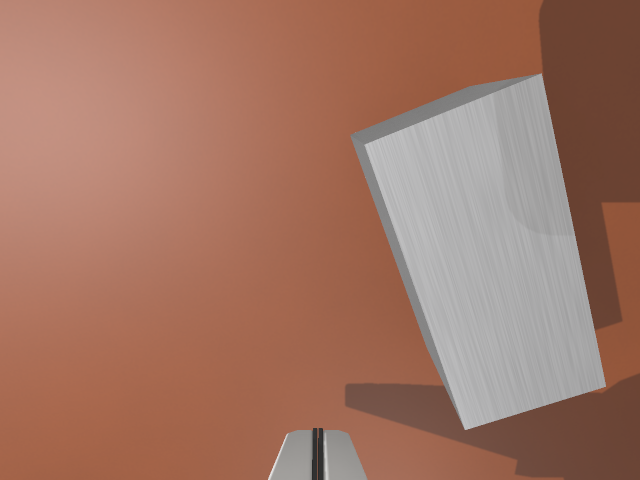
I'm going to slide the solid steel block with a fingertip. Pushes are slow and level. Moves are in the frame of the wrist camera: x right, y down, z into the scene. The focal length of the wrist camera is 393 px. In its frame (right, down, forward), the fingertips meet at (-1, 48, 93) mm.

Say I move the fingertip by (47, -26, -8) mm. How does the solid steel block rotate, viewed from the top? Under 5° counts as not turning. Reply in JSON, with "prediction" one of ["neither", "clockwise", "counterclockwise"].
{"prediction": "counterclockwise"}

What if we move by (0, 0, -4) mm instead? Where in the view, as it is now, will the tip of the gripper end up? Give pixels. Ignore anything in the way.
(317, 448)
